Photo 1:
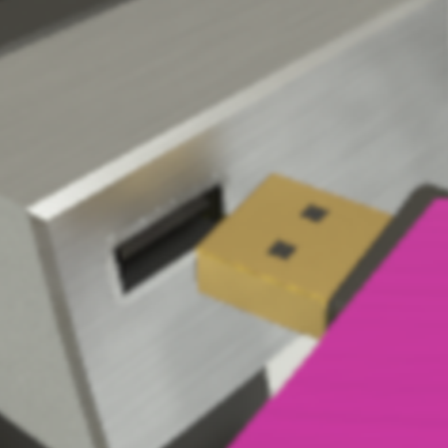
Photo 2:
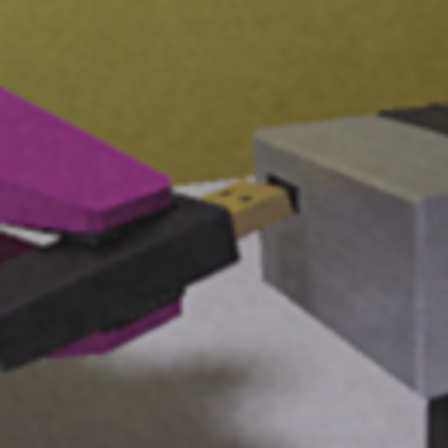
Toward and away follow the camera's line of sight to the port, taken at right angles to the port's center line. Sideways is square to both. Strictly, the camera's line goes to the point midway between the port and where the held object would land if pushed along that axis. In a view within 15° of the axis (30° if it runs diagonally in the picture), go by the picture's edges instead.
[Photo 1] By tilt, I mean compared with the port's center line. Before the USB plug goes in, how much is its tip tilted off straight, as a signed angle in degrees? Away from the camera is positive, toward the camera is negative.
-15.2°
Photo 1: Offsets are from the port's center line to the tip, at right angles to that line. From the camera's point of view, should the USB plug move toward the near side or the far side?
Toward the near side.
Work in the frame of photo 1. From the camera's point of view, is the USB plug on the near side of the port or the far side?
The far side.
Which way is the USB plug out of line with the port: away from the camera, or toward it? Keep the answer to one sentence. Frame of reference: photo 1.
It is out of line away from the camera.
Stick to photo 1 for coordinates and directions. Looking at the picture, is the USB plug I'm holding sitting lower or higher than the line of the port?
higher
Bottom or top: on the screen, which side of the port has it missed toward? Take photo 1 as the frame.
top
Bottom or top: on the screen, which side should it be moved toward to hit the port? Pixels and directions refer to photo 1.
bottom
